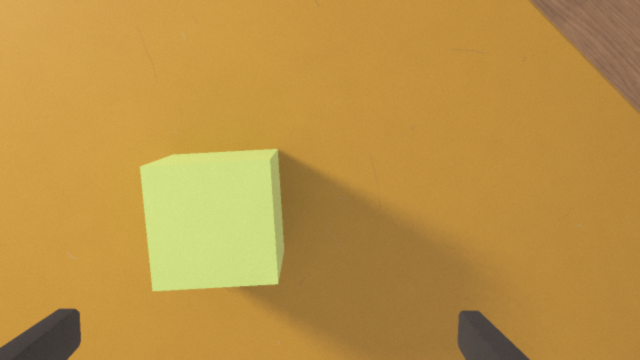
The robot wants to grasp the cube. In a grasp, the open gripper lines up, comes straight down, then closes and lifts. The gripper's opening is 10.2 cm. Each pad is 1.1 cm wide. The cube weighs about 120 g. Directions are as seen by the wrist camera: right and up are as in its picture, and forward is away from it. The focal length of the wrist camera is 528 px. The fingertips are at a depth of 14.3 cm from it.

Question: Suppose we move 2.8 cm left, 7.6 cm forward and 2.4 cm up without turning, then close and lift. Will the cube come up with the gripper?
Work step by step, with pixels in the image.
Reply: Open fingertips: (96, 216) and (342, 218)
Their height above the table: 4.0 cm
Way in: clear.
The fingers overlap it by 1.0 cm from their tips.
Width at the pads: 5.0 cm
Once gripped, the pads press on it head-on.
Weight: about 120 g
Center of mass: (220, 213), 0.1 cm horizontally from the middle of where it's gripped
The pads can hold that.
Answer: Yes.

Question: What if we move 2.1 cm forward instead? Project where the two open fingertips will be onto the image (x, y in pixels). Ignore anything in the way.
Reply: (110, 308) and (440, 309)
